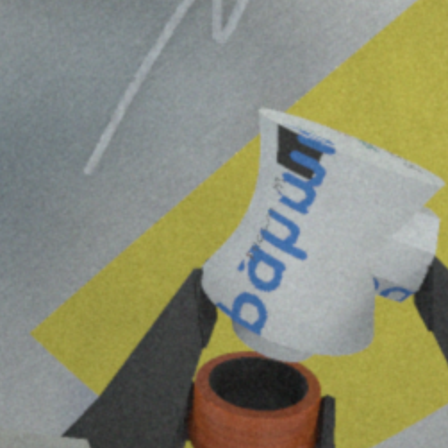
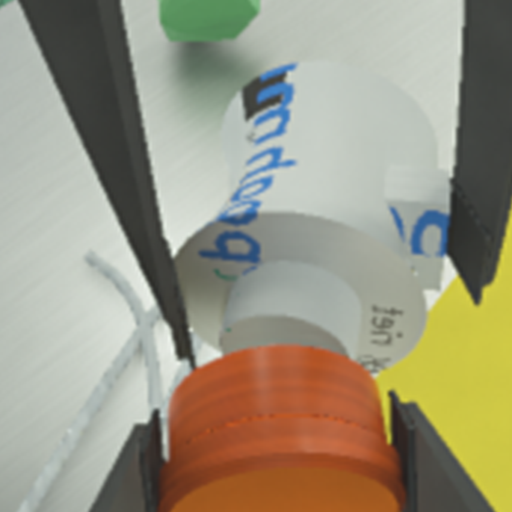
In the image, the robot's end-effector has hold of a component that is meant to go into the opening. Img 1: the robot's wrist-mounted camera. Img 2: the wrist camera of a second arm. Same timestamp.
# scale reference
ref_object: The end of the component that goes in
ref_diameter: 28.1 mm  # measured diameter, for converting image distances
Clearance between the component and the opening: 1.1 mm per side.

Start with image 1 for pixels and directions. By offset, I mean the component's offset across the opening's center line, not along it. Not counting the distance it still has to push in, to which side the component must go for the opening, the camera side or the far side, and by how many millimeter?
To the camera side, 4.1 mm.
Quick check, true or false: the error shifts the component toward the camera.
False
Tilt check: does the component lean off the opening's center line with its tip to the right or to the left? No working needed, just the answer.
Left
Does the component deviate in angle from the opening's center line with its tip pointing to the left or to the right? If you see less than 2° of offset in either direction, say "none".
Left
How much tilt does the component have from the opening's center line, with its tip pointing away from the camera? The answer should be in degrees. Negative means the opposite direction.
1
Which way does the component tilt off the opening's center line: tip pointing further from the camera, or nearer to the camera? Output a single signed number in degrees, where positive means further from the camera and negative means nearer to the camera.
1
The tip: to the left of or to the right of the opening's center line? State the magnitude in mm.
Right, 2.9 mm
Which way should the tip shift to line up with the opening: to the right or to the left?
Left
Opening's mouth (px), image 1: (258, 381)
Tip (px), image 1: (273, 335)
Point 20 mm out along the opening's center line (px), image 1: (264, 327)
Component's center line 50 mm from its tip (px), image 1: (334, 189)
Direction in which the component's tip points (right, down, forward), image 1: [-0.35, 0.93, 0.13]
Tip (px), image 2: (284, 356)
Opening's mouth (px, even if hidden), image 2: (274, 408)
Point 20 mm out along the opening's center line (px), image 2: (268, 326)
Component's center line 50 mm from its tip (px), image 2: (321, 188)
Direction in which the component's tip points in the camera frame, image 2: [-0.23, 0.69, -0.68]
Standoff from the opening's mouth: 15.2 mm
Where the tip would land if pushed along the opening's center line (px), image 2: (290, 419)
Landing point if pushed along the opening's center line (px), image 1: (268, 375)
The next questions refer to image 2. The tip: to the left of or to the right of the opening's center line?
Right
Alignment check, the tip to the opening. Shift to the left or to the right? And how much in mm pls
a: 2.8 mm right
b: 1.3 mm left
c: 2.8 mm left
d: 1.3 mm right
c
